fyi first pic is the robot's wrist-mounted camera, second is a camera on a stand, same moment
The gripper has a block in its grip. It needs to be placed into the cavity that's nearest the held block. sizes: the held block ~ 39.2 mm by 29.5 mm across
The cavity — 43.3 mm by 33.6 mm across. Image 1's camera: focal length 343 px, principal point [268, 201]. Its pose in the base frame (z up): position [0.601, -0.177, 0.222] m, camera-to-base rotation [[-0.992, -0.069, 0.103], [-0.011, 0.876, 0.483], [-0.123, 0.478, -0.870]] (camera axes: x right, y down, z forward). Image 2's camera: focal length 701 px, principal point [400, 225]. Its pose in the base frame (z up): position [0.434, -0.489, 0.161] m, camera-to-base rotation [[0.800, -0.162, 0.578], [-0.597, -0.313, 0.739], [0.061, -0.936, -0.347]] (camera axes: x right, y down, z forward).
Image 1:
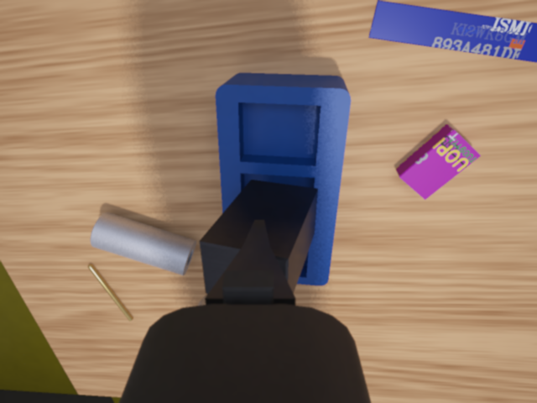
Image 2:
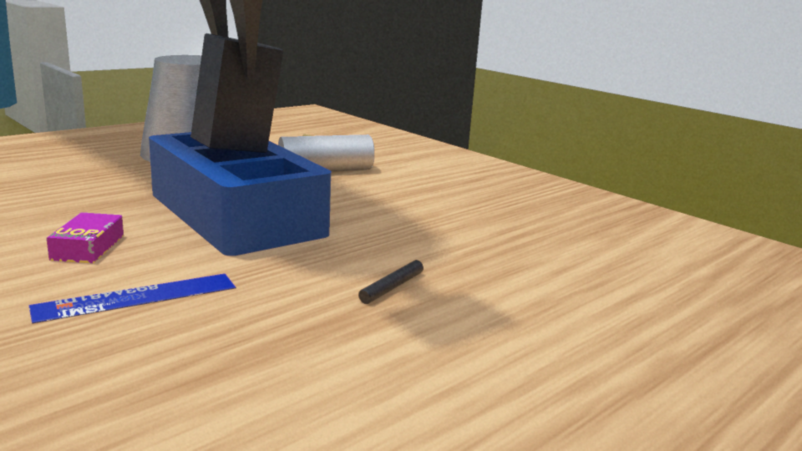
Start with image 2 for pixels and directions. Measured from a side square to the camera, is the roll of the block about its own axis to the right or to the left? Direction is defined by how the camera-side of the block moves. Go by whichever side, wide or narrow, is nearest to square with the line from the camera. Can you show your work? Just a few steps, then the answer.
Across its leading end, its midline runs from [200, 143] to [255, 148]
Square to the camera, that would run from [198, 140] to [258, 150]
So it's rolled about 26° to the right
Final answer: Right
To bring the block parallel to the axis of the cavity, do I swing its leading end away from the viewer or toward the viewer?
Away
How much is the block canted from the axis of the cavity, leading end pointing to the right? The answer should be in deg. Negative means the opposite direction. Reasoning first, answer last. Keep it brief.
Leading end at [228, 145]
50 mm back along its center line: [240, 67]
If it were straight, that would be at [226, 66]
The difference has a component of 13.7 px to the right
At about 1.66 px/mm, that's 13.7 / 1.66 = 8.3 mm
Its tail end leans asin(8.3 / 50) = 10° that way, so its leading end points to the left
Final answer: -10
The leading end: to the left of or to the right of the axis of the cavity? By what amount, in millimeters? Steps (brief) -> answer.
Leading end at [228, 145], cavity at [236, 152]
Gap along the axis ≈ 4.9 mm
Pushed straight in, it lands at [228, 153]
Its miss has a component of 7.0 px to the left
Scale that way ≈ 1.6 px/mm
Offset = 7.0 / 1.6 = 4.4 mm
Final answer: Left, 4.4 mm
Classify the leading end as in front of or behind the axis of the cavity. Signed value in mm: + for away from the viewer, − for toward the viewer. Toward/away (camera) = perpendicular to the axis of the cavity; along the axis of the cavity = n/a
-1.7
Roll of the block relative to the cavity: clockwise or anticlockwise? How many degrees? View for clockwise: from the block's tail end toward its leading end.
Anticlockwise, 1 degree
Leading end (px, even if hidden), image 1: [283, 205]
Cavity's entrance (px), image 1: [276, 200]
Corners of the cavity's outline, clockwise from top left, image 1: [240, 173], [314, 177], [310, 227], [241, 221]
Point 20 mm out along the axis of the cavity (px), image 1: [272, 218]
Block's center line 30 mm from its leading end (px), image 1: [268, 233]
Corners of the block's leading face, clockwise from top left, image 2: [192, 138], [245, 143], [265, 152], [209, 148]
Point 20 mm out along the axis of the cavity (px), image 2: [235, 121]
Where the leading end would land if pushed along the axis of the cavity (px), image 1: [284, 201]
